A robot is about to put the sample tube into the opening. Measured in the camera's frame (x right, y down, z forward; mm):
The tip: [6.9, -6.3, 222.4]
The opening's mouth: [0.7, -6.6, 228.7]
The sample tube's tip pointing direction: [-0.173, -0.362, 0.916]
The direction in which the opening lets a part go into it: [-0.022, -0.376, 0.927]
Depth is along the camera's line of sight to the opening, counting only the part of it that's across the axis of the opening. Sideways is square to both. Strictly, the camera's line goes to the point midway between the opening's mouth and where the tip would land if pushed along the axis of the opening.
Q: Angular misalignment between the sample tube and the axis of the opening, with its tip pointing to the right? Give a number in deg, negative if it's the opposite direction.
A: -9
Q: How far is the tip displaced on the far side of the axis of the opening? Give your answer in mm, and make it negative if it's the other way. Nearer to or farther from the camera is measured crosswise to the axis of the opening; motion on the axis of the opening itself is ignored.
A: -1
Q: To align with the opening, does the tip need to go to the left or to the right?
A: left
